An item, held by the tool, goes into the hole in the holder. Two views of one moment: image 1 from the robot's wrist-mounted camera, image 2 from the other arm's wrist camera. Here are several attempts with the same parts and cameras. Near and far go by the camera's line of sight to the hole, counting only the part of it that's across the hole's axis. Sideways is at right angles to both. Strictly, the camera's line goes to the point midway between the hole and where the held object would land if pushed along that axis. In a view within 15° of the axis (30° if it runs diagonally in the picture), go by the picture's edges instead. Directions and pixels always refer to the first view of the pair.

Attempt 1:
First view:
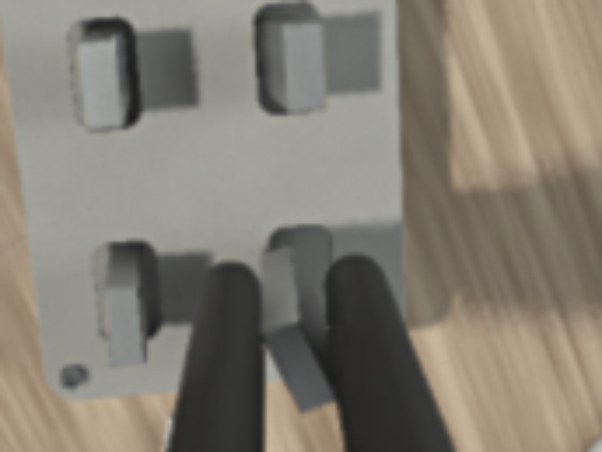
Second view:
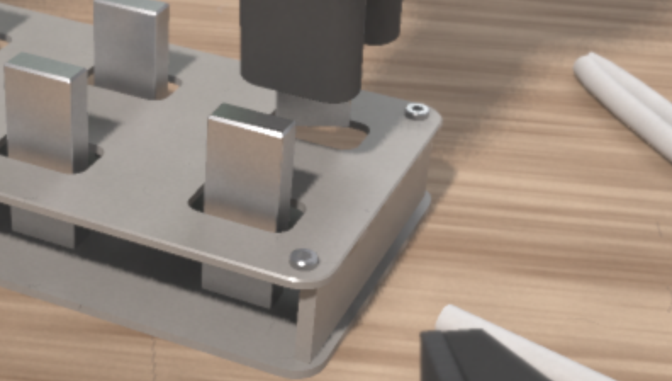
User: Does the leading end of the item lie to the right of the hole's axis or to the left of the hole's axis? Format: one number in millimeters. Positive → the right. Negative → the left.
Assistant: -2.1
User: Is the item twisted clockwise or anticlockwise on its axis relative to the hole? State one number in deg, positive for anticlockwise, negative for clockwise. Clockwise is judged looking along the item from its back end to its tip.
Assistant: 21
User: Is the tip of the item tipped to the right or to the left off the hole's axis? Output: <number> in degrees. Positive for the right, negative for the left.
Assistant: 7
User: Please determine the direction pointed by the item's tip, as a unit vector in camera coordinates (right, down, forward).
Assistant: [0.09, -0.21, 0.97]

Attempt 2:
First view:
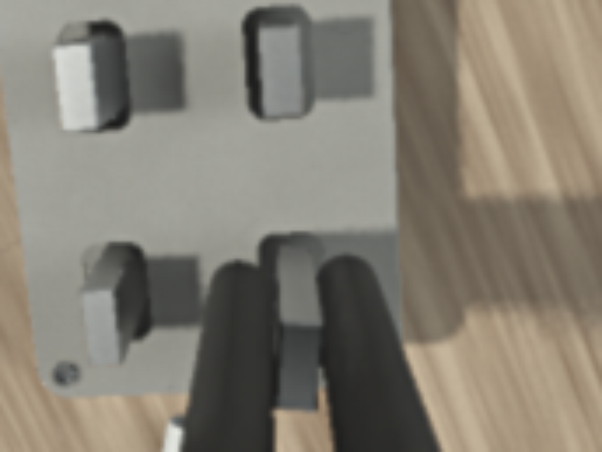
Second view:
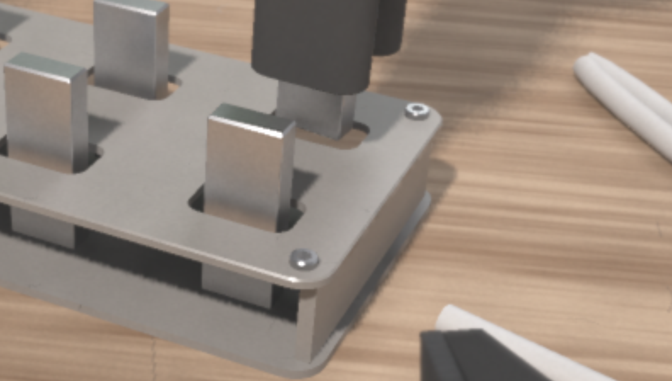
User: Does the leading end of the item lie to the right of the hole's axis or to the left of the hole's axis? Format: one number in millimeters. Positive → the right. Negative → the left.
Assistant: 0.0
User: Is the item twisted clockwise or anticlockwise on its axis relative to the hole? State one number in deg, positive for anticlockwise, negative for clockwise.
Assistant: -7
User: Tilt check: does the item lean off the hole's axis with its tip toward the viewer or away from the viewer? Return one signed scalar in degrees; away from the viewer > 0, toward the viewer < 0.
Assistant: -1
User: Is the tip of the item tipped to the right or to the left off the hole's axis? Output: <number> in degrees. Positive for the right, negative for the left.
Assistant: 1
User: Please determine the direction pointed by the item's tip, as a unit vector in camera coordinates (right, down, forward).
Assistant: [0.09, -0.21, 0.97]
